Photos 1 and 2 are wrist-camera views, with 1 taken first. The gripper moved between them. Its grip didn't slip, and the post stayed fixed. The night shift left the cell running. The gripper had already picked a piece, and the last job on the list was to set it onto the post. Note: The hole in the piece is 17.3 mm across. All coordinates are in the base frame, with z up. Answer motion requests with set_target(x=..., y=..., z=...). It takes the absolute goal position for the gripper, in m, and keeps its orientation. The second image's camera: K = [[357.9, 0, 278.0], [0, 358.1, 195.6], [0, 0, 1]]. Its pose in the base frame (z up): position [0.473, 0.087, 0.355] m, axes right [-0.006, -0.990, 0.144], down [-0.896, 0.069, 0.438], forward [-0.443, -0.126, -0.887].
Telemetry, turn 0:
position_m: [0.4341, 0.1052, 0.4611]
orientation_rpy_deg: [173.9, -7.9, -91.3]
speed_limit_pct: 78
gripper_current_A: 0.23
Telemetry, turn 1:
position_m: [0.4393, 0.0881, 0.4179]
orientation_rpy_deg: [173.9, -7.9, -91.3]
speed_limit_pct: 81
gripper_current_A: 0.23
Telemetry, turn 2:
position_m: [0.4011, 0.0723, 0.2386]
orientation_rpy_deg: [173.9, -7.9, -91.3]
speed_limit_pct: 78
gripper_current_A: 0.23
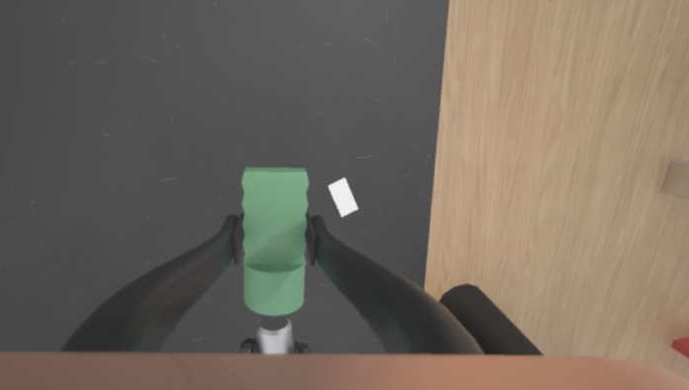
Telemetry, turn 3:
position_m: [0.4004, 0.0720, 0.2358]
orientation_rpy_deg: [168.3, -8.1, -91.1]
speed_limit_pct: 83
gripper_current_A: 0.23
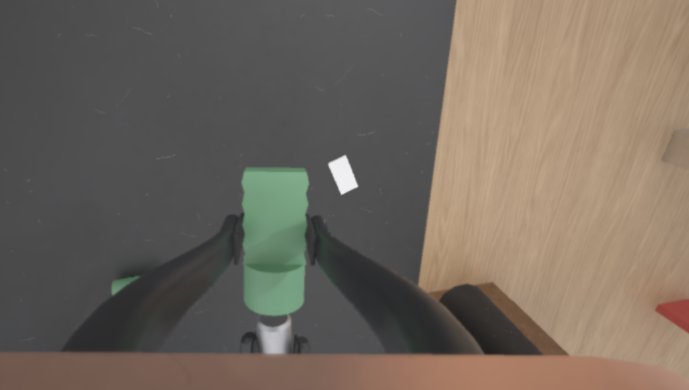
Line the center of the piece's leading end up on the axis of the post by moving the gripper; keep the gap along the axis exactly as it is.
set_target(x=0.3986, y=0.0712, z=0.2236)
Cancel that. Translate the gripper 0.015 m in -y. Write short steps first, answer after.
Now at [0.4004, 0.0720, 0.2358]
Move by [0.0000, -0.0150, 0.0000]
x: 0.4004 + 0.0000 = 0.4004
y: 0.0720 - 0.0150 = 0.0570
z: 0.2358 + 0.0000 = 0.2358
So: set_target(x=0.4004, y=0.0570, z=0.2358)
